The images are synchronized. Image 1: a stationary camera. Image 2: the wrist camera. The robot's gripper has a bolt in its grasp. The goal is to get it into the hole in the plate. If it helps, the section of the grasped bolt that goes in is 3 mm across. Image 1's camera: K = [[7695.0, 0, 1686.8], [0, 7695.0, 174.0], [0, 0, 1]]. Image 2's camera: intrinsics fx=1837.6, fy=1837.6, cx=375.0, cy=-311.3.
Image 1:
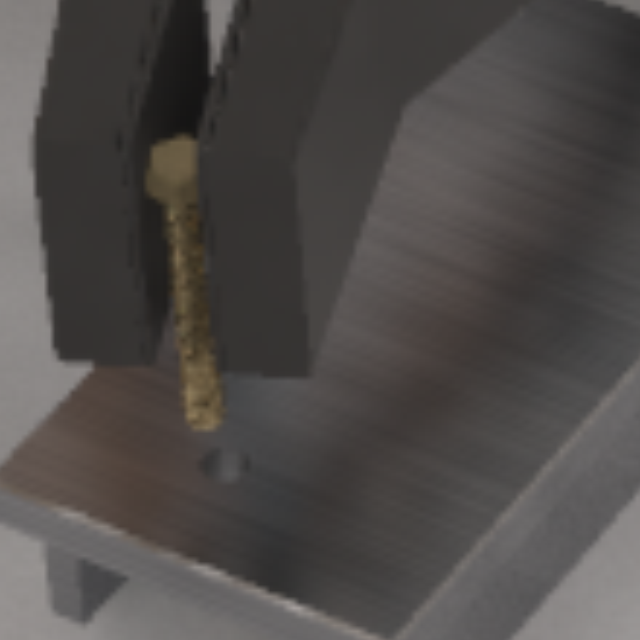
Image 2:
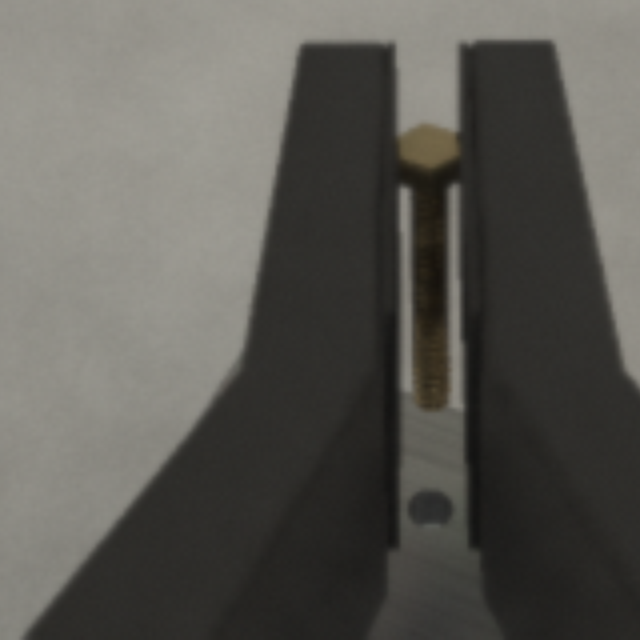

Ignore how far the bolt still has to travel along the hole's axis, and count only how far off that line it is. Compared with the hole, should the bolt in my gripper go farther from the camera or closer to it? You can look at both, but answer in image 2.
It should go closer to the camera.
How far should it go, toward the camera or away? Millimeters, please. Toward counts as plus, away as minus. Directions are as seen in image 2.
+3.5 mm
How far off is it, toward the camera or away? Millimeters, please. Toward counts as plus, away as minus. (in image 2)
-3.5 mm
